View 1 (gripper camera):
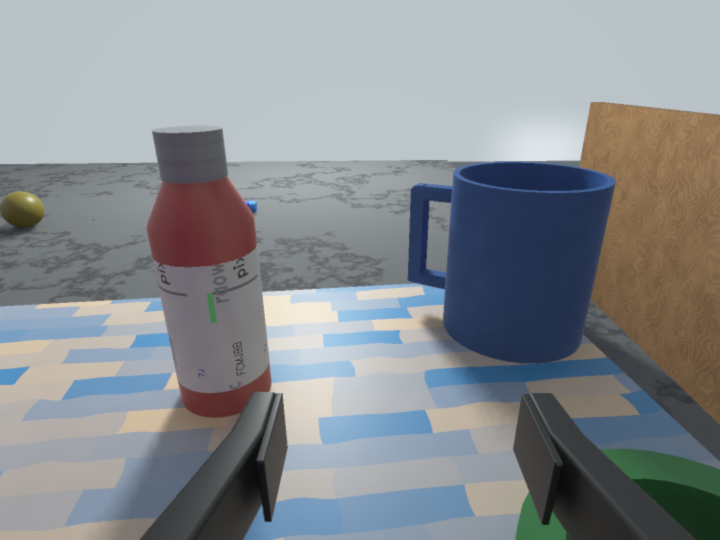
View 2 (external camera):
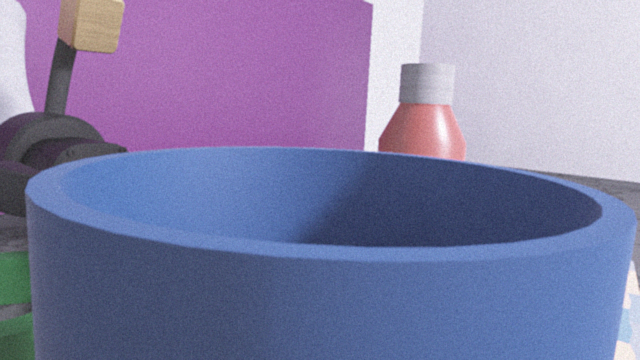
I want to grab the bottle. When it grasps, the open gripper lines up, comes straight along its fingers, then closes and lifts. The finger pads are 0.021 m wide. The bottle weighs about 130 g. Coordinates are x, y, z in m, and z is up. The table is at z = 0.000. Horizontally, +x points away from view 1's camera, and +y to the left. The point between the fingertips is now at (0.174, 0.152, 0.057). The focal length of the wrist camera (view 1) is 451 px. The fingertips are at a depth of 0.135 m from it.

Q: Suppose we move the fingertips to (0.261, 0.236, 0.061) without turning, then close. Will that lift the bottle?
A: Yes.

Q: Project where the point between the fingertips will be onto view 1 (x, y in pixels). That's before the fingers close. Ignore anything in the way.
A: (208, 288)

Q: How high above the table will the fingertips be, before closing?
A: 0.061 m

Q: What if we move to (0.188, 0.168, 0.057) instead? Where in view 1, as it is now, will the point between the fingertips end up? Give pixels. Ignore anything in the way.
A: (348, 391)

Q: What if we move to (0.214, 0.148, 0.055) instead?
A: (402, 353)

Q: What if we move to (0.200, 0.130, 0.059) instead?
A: (460, 365)

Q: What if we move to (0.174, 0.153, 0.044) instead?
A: (396, 454)
